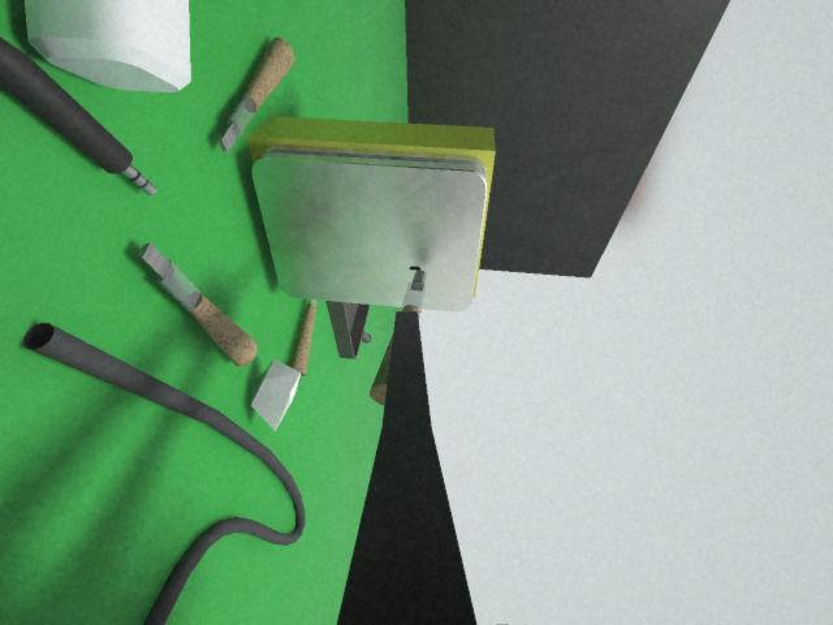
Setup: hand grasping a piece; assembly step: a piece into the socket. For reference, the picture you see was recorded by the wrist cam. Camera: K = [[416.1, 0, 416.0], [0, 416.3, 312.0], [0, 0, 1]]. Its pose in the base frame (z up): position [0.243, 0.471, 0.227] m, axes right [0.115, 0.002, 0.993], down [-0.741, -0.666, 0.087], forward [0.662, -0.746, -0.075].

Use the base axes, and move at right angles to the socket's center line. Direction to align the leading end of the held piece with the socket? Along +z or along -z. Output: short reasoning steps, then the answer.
Move right ≈ -3.0 mm, along [-0.02, -0.14, 0.99]
Move farther from the camera ≈ 1.3 mm, along [-0.13, -0.98, -0.14]
z: -3.0 × 0.99 + 1.3 × -0.14 = -3.2 mm
Answer: -z

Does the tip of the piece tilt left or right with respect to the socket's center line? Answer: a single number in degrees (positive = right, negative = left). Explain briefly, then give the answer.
Tip at (420, 272)
20 mm back along its center line: (414, 297)
If it were straight, that would be at (415, 298)
The difference has a component of 1.5 px left
At about 2.33 px/mm, that's 1.5 / 2.33 = 0.6 mm
Its tail end leans asin(0.6 / 20) = 2° that way, so its tip points right
Answer: +2

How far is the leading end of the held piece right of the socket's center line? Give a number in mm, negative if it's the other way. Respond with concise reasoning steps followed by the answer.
Tip at (420, 272), socket at (415, 268)
Gap along the axis ≈ 3.9 mm
Pushed straight in, it lands at (421, 267)
Its miss has a component of 6.4 px right
Scale that way ≈ 2.11 px/mm
Offset = 6.4 / 2.11 = 3.0 mm
Answer: +3.0

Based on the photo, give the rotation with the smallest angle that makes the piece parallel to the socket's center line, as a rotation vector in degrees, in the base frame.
[0, 2, 2]

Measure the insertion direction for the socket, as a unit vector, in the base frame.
[0.99, -0.13, 0.00]
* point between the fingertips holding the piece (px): (406, 332)
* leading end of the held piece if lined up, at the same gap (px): (414, 273)
